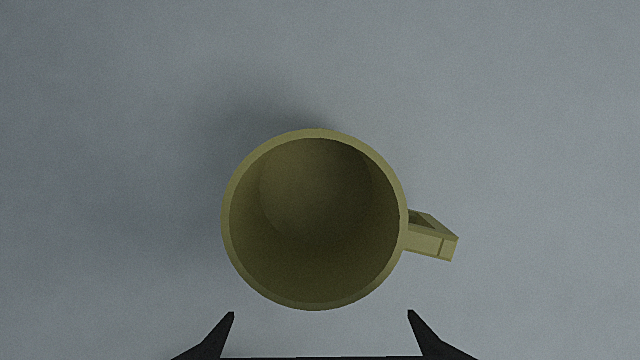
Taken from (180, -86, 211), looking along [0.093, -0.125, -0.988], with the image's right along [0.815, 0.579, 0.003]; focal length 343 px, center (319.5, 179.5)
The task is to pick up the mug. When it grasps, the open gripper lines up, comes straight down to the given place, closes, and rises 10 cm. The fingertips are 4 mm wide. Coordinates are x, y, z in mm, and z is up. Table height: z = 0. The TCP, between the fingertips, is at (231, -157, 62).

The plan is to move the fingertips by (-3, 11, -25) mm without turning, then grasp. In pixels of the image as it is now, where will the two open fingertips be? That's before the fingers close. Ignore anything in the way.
(251, 271) and (402, 269)

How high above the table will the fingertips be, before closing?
37 mm

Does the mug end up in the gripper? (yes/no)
no

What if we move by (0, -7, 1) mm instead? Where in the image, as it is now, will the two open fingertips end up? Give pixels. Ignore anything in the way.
(225, 327) and (398, 325)

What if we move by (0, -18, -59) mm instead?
(240, 286) and (366, 285)
